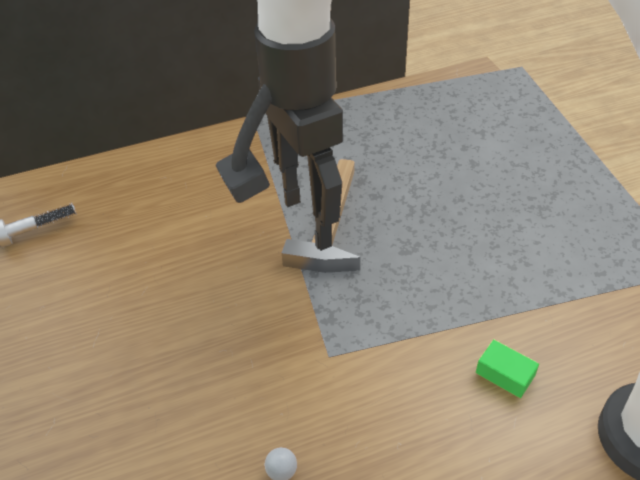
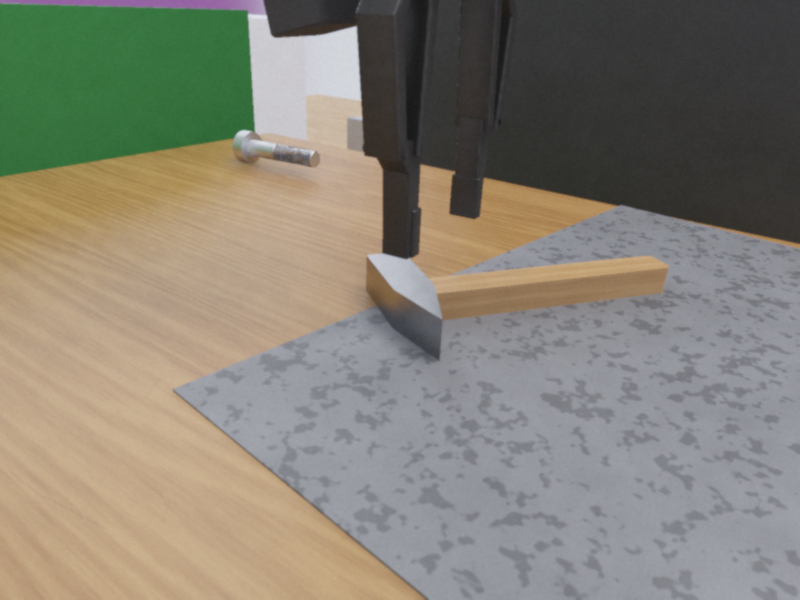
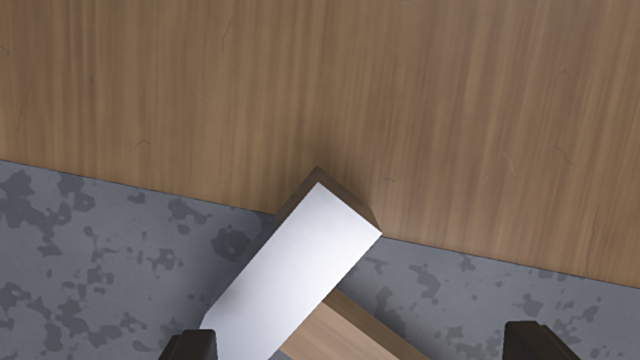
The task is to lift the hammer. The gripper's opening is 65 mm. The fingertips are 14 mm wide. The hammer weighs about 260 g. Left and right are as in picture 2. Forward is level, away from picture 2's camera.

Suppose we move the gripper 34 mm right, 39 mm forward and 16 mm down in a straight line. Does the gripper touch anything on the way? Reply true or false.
false
